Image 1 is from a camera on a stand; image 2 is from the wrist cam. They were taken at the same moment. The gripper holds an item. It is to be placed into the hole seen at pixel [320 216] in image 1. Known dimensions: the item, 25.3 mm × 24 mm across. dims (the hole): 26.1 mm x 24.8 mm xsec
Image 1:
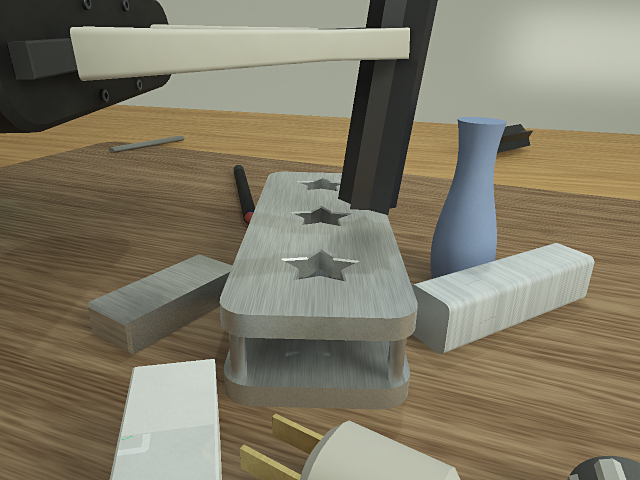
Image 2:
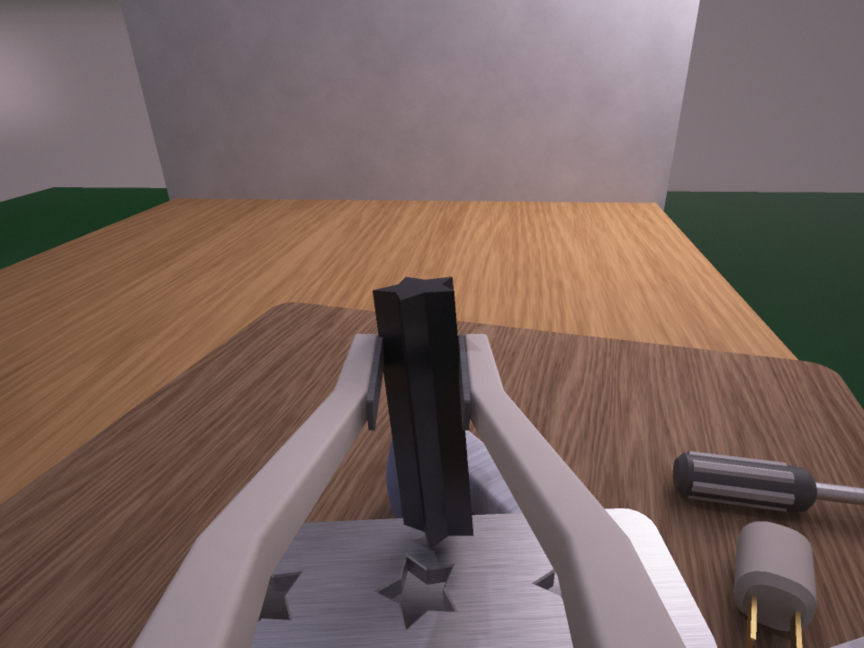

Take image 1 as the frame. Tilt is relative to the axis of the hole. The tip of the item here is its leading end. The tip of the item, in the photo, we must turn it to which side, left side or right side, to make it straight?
right
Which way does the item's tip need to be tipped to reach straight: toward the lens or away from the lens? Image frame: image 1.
Away from the lens, by 4°.
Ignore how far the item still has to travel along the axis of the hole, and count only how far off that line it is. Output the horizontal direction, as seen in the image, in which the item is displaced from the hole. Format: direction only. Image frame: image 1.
right
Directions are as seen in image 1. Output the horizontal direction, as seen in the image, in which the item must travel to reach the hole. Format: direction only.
left
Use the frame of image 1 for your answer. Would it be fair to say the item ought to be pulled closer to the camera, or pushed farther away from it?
pushed
